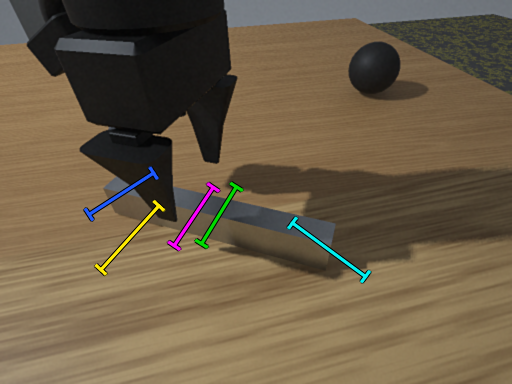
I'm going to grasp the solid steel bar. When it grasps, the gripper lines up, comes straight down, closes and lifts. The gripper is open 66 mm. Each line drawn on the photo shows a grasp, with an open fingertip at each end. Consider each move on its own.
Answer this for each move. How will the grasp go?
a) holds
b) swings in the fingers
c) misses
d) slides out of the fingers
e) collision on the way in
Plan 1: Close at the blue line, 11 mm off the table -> b
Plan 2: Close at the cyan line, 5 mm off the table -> d
